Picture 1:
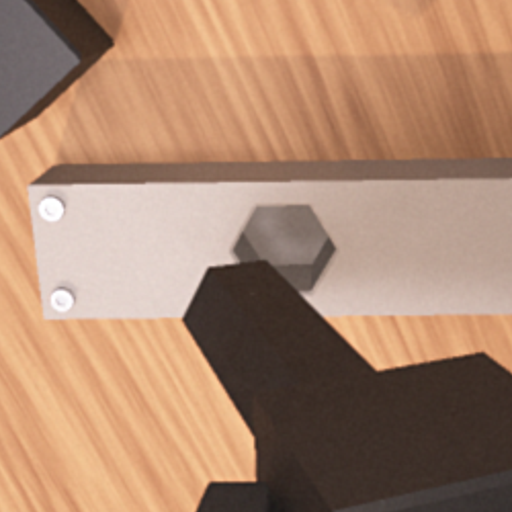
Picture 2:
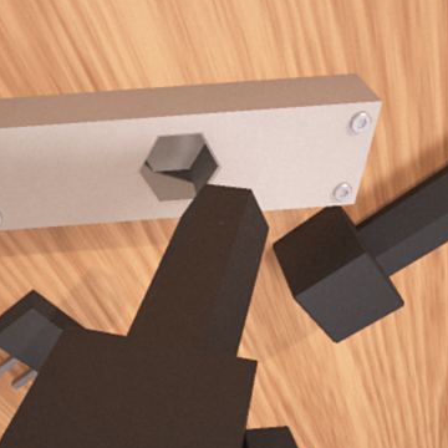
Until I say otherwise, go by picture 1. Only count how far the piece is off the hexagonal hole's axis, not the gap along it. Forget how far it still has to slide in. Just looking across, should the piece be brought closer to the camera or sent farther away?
closer

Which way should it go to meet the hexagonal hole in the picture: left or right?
Right

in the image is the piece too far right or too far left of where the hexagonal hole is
too far left

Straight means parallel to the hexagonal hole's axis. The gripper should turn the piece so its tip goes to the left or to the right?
So the tip goes to the right.

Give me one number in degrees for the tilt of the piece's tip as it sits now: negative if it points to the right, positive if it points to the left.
+21°
